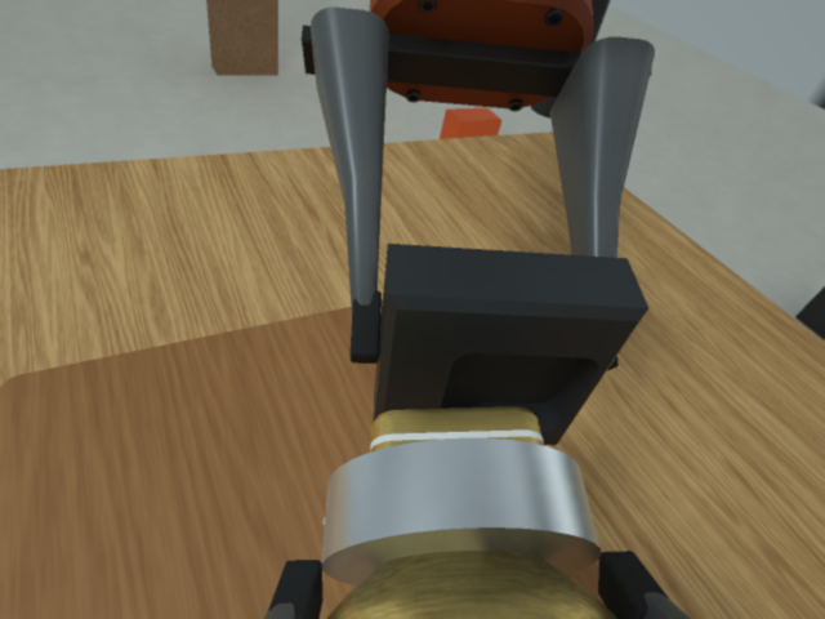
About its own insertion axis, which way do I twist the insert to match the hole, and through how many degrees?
Clockwise, through 6 degrees.
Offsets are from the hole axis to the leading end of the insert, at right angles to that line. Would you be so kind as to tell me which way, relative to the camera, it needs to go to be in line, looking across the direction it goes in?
Away from the camera
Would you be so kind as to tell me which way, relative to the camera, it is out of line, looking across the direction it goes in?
Toward the camera
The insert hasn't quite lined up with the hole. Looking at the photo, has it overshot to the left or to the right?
It has overshot to the left.
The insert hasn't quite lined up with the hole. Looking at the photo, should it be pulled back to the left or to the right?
It should be pulled back to the right.
